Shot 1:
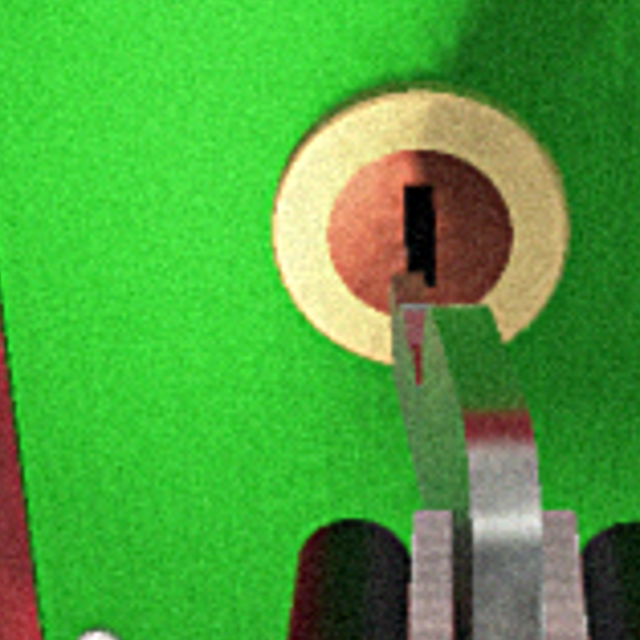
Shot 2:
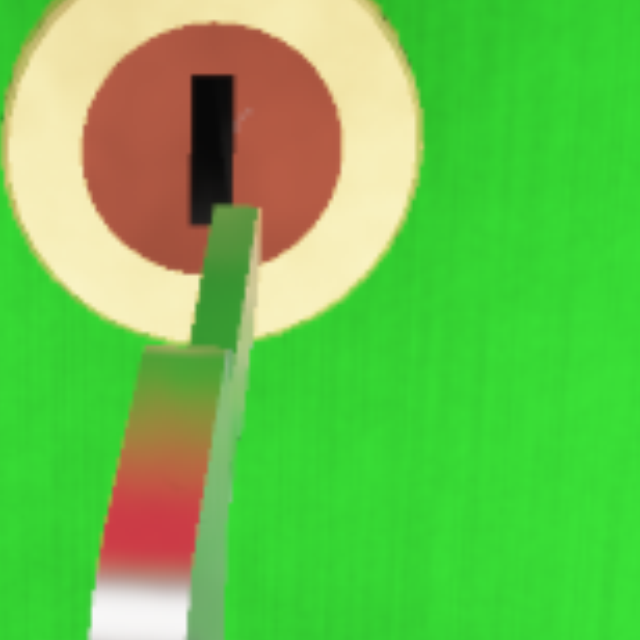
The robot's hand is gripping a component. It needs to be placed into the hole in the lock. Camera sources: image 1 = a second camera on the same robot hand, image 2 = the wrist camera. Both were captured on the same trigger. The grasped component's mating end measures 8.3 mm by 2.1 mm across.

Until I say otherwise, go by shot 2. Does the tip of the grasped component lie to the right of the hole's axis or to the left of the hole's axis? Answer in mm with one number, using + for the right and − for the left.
0.7
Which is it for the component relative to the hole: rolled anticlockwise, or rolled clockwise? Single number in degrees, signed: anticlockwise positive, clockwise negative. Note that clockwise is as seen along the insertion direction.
-1
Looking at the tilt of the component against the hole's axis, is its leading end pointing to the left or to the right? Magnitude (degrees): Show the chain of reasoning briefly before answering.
Leading end at (238, 258)
30 mm back along its center line: (187, 564)
If it were straight, that would be at (270, 504)
The difference has a component of 90.4 px to the left
At about 24.47 px/mm, that's 90.4 / 24.47 = 3.7 mm
Its tail end leans asin(3.7 / 30) = 7° that way, so its leading end points to the right
Final answer: 7° right
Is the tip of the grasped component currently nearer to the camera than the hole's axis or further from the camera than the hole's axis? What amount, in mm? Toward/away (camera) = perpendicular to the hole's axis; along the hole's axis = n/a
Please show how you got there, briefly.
Shot 2: leading end at (238, 258), hole at (211, 151)
Shot 1: leading end at (404, 306), hole at (419, 237)
Let g be the gap along the axis, d the offset away from shot 2's camera, and s the offset to the right in shot 2
s ≈ 0.7 mm
In shot 2 it looks 5.4 mm out along the axis: 0.3 g + 0.95 d - 0.01 s = 5.4
In shot 1 it looks 4.9 mm out along the axis: 0.39 g - 0.9 d + 0.17 s = 4.9
Solving: g = 14.7 mm, d = 1.1 mm
Final answer: 1.1 mm further
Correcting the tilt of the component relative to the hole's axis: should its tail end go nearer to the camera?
Yes
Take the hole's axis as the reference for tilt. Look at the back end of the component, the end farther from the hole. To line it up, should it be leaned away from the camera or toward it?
Toward it
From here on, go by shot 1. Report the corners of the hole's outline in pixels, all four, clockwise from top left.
(403, 184), (434, 184), (435, 287), (405, 288)
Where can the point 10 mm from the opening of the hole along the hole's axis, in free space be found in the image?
(417, 290)
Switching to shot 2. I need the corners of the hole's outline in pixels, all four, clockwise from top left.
(191, 74), (235, 74), (232, 226), (189, 226)
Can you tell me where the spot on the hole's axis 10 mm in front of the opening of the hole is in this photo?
(218, 209)
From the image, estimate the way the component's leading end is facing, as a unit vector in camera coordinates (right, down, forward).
[0.13, -0.53, 0.84]
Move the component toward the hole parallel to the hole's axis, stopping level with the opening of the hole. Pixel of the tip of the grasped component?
(226, 168)
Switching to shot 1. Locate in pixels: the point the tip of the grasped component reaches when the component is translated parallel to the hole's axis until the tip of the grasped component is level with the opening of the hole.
(409, 225)
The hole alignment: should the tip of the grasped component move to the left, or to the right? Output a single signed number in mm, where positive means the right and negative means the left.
0.9
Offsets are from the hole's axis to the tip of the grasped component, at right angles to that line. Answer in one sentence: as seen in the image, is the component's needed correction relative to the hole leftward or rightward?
Its needed correction is rightward.
